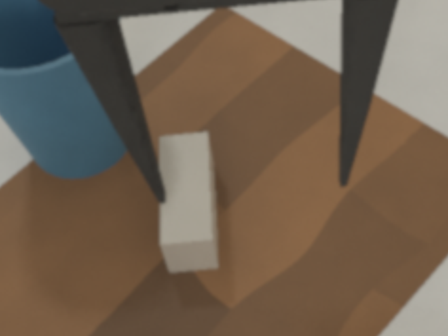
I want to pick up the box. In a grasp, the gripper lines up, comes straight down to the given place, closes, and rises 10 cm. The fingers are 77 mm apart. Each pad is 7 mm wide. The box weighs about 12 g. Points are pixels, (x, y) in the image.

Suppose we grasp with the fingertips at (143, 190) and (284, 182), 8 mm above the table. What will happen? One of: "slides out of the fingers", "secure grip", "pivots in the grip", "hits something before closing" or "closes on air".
secure grip
